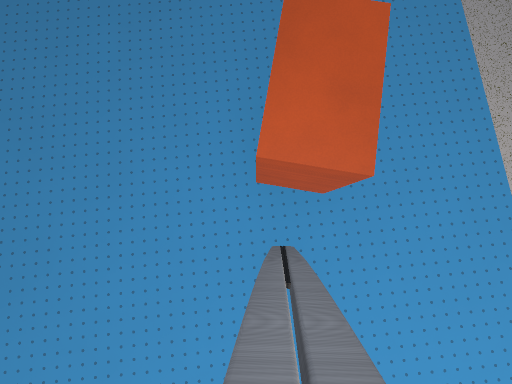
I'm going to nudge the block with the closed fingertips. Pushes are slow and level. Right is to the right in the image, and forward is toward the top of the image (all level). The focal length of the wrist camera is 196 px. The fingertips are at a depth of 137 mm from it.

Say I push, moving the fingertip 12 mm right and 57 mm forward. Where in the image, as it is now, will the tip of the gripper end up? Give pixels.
[297, 168]

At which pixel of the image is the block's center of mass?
[308, 112]

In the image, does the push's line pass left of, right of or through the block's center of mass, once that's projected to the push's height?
Through it

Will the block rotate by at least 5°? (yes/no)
no

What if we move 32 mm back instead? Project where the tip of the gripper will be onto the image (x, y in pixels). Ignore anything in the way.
[283, 297]

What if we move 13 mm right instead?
[300, 248]
